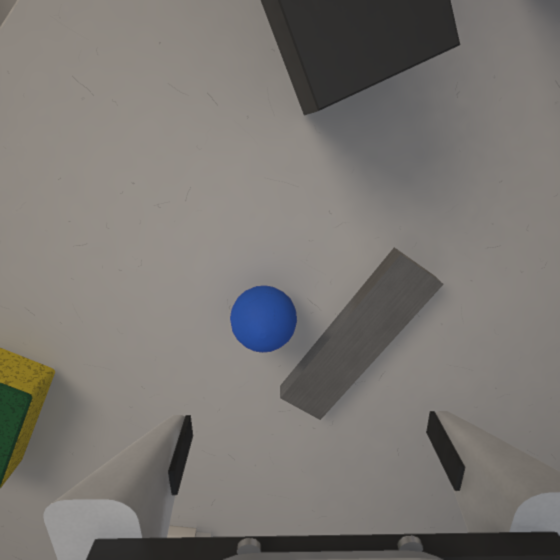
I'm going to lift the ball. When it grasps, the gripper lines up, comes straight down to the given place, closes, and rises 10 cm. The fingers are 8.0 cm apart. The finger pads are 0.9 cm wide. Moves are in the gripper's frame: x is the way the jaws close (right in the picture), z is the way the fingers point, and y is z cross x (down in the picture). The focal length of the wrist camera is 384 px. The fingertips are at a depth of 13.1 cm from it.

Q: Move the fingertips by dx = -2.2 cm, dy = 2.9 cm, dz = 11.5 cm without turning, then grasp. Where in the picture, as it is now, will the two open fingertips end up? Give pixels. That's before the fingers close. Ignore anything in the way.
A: [198, 331] and [322, 329]

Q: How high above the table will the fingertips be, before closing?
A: 4.5 cm

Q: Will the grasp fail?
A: Yes.
